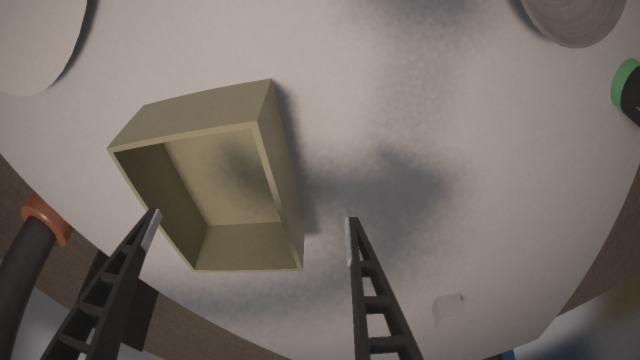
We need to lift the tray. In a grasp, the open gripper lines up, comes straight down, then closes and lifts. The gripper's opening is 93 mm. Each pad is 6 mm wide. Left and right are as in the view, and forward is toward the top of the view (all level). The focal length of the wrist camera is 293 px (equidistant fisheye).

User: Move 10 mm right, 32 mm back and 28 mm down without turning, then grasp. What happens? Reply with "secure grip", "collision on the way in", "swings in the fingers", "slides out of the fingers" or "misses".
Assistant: misses

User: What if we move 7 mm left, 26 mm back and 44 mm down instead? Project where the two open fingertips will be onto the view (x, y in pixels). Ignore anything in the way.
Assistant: (189, 190) and (327, 195)

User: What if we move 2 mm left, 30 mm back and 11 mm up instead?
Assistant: (172, 261) and (338, 272)

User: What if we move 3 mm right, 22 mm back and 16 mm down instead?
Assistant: (187, 218) and (345, 224)

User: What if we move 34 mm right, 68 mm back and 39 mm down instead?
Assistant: (255, 236) and (381, 238)
